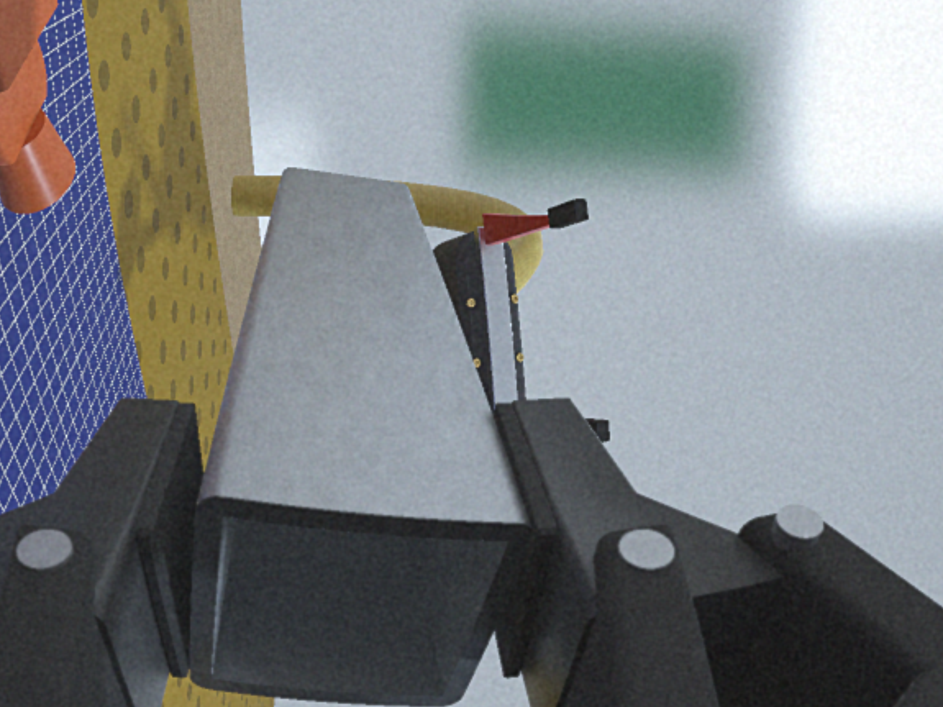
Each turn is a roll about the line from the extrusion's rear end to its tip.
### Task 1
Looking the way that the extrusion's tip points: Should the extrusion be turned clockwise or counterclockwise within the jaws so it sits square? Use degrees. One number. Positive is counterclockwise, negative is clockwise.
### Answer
9

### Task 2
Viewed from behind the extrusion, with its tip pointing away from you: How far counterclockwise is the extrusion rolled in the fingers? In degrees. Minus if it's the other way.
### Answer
-9

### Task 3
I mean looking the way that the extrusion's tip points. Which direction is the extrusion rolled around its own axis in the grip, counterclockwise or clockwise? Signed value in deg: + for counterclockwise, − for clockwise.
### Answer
-9
